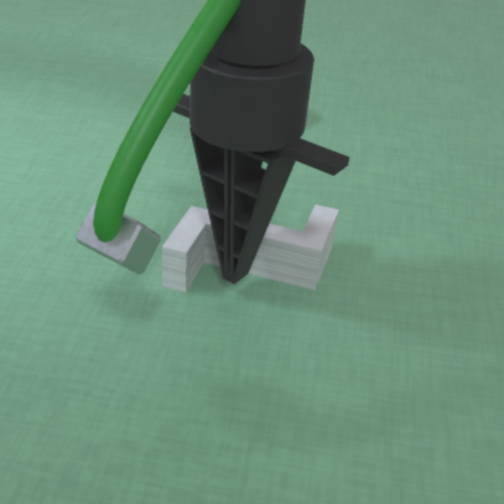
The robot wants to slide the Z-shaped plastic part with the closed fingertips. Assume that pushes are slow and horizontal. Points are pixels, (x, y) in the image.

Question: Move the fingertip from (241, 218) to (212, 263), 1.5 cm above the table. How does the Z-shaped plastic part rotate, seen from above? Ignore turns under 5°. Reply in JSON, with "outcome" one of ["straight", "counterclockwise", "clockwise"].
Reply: {"outcome": "counterclockwise"}
